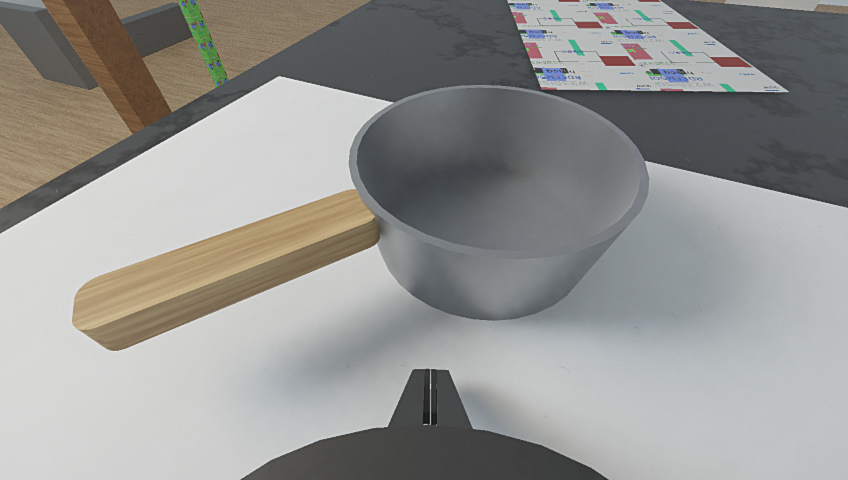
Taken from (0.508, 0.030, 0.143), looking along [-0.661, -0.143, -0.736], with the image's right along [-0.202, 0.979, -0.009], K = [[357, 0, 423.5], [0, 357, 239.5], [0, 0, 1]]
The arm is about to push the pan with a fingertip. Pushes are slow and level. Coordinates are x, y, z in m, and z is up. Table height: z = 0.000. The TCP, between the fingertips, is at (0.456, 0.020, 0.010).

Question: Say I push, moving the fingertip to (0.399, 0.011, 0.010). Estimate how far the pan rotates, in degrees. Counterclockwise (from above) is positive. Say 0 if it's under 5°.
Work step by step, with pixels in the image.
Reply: The push goes from (430, 374) to (434, 256).
In the image, it goes mostly up.
The center of mass is at (474, 207). Projected to the push's height, it's at (472, 221).
The push's line passes left of the center of mass.
Pushing up, left of the center of mass, turns it clockwise.
Answer: -7
